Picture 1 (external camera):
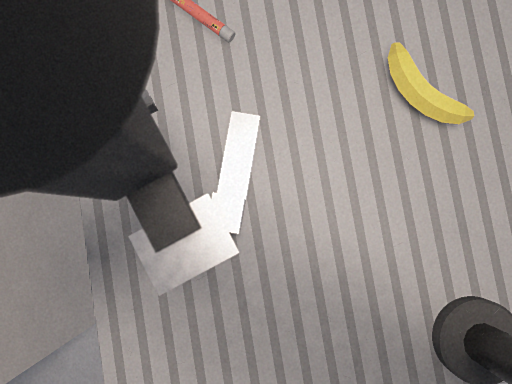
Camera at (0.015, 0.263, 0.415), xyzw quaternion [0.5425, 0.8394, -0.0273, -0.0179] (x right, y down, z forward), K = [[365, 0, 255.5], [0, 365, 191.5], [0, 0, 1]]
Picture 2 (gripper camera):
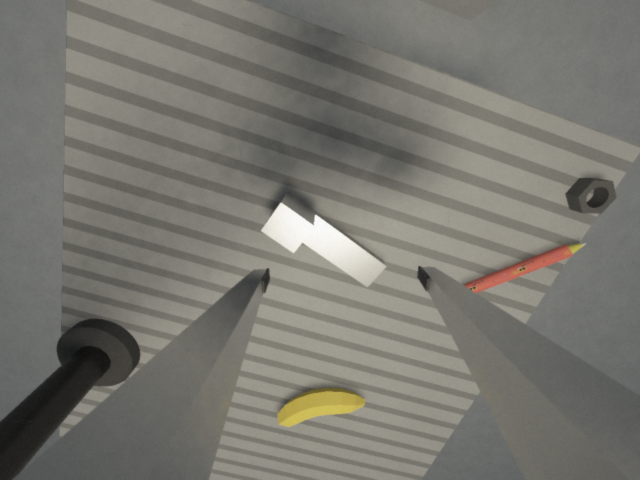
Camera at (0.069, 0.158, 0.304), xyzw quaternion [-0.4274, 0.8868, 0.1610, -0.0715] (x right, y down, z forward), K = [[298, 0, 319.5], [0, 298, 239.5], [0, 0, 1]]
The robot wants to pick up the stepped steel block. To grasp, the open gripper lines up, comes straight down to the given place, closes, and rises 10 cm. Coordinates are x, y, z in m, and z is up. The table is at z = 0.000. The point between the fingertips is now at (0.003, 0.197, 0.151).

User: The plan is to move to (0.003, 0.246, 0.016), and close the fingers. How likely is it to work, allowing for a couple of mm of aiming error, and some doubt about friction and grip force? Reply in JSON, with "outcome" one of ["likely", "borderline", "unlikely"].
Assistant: {"outcome": "unlikely"}
